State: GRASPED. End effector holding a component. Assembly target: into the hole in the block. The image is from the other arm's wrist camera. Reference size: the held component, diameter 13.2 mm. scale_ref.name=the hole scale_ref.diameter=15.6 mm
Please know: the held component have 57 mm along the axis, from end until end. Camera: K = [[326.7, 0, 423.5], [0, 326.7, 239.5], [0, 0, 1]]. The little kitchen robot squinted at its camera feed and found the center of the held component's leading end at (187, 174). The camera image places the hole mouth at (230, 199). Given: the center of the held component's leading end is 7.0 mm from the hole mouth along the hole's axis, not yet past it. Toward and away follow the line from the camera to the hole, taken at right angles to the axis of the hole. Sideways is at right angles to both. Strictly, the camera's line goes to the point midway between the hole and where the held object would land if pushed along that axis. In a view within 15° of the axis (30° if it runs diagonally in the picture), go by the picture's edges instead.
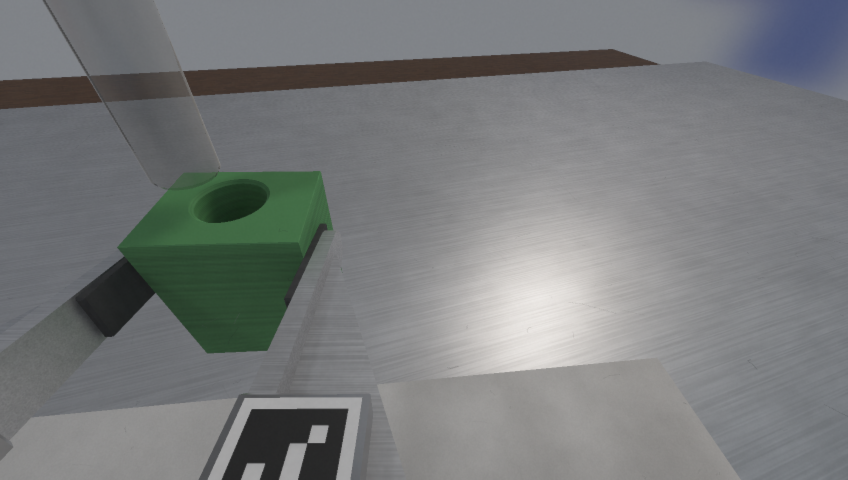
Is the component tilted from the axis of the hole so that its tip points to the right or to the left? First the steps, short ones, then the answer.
Tip at (187, 174)
20 mm back along its center line: (138, 74)
If it were straight, that would be at (134, 74)
The difference has a component of 3.7 px to the right
At about 6.98 px/mm, that's 3.7 / 6.98 = 0.5 mm
Its back end leans asin(0.5 / 20) = 1° that way, so its tip points to the left
Answer: Left
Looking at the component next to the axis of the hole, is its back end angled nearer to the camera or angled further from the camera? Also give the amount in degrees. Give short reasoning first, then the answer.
If it were straight, the component would be seen about 64° from end-on
It's seen about 62° from end-on
Its back end leans 64 - 62 = 2° nearer to the camera, so its tip points further from the camera
Answer: 2° nearer
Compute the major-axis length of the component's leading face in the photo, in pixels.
65
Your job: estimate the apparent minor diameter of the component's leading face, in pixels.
27
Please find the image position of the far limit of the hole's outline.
(221, 183)
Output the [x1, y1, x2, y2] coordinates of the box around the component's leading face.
[155, 160, 218, 190]
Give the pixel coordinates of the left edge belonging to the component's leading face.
(155, 182)
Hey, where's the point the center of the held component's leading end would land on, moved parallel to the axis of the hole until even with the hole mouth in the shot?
(201, 200)
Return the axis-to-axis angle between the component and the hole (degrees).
2
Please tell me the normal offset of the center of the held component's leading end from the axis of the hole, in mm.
6.1
